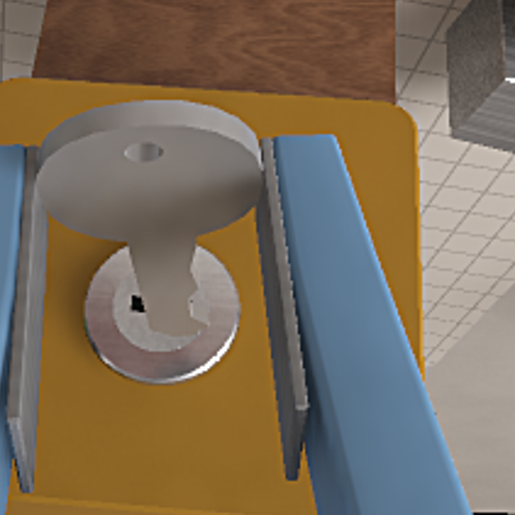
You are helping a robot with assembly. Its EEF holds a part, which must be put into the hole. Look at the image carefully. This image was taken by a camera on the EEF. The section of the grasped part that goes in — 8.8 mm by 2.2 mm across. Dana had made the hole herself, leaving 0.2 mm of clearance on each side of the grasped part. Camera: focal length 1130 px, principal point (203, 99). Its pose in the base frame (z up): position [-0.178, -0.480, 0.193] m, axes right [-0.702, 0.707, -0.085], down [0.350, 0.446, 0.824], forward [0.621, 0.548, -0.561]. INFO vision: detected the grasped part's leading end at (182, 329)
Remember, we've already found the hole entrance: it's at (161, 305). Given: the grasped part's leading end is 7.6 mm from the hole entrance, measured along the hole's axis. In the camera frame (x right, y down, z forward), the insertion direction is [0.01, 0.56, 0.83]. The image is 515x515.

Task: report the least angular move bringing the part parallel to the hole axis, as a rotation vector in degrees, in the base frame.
[0, 0, -3]
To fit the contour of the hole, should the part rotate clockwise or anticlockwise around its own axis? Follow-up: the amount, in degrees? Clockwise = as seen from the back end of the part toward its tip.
clockwise, 8°
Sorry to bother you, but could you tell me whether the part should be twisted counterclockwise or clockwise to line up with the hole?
Clockwise
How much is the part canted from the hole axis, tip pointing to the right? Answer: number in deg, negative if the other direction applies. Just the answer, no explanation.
3
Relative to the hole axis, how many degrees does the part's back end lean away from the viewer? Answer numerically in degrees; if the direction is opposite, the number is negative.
1
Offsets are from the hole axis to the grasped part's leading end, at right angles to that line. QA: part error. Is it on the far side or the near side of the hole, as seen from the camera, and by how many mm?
Near side, 7.3 mm
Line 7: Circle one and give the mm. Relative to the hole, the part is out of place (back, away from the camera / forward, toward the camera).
Forward, toward the camera, 7.3 mm
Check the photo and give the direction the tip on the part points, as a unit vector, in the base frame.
[0.66, 0.75, 0.00]
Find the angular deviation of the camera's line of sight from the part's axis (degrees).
24°
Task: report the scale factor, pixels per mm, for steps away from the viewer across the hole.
6.1
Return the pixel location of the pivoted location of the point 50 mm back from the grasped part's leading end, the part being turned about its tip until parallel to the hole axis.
(171, 143)
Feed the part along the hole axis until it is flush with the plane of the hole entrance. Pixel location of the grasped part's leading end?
(183, 349)
